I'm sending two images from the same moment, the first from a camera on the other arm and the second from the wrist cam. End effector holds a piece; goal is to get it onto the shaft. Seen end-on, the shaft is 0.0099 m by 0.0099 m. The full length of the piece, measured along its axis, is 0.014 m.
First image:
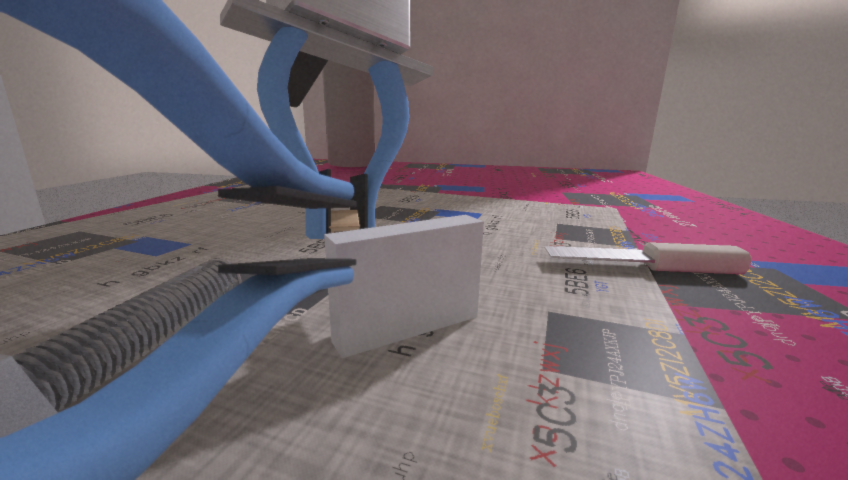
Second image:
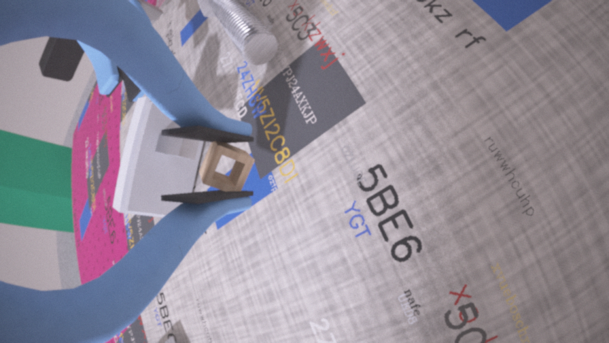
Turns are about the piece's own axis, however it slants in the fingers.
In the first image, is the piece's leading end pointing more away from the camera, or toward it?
Toward
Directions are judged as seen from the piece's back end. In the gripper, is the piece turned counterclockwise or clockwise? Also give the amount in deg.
Clockwise, 20°
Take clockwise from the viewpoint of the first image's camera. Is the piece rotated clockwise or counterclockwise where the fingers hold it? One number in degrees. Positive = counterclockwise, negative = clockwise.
20
